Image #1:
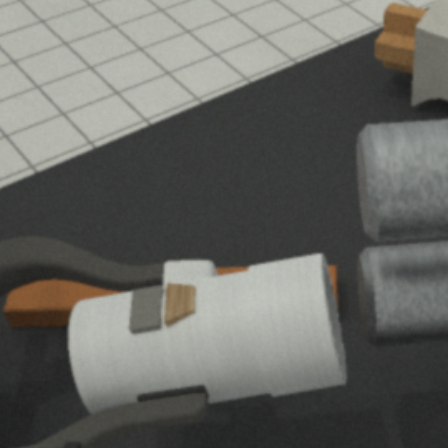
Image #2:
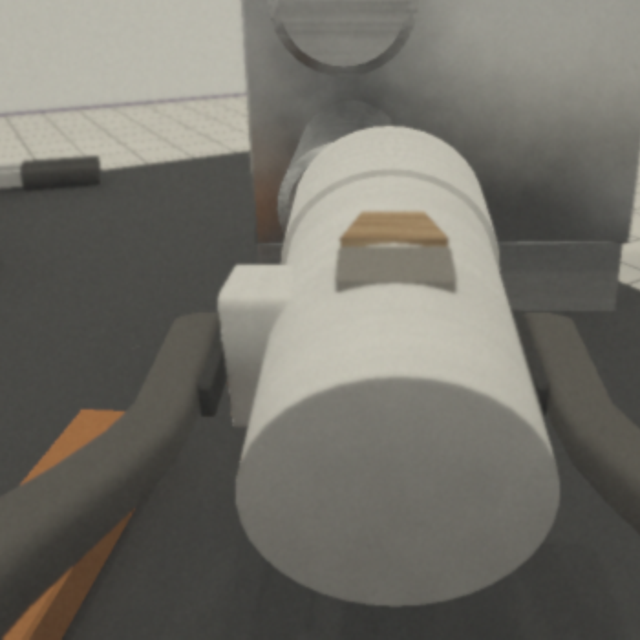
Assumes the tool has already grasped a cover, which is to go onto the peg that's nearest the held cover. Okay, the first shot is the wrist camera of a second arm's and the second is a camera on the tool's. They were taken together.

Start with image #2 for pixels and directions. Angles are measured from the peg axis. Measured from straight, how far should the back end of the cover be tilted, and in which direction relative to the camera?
8°, toward the camera
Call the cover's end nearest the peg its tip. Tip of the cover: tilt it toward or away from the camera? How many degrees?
Away, 8°
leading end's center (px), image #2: (388, 215)
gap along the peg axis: 7.8 mm
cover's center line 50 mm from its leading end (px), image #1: (135, 353)
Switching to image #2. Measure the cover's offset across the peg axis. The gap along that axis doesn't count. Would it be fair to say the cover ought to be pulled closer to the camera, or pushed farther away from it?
pushed
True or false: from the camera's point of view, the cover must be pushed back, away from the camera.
True
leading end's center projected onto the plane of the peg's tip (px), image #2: (387, 202)
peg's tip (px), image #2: (345, 212)
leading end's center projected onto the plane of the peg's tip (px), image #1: (366, 315)
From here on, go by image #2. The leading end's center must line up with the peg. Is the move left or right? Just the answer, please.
left
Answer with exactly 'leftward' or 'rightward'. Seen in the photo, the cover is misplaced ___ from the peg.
rightward
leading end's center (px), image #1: (334, 318)
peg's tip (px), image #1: (362, 298)
